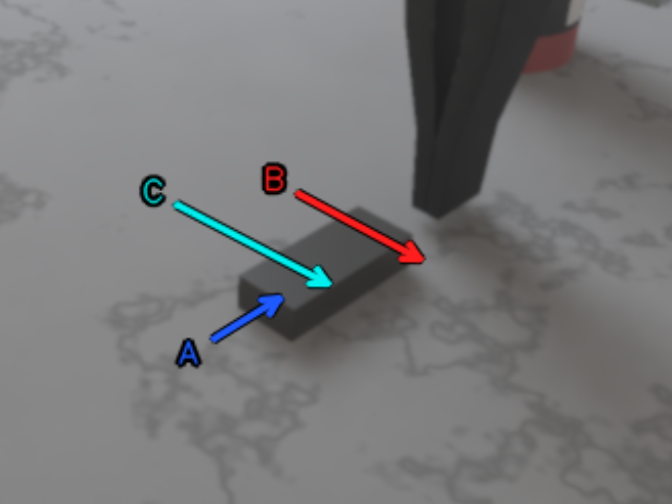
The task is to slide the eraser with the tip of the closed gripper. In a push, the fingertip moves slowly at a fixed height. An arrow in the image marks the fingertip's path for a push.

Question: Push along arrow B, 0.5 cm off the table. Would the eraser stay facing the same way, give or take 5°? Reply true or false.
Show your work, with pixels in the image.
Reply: The push goes from (298, 193) to (420, 259).
In the image, it goes mostly right.
The center of mass is at (326, 270).
The push's line passes above the center of mass.
Pushing right, above the center of mass, turns it clockwise.
Answer: false
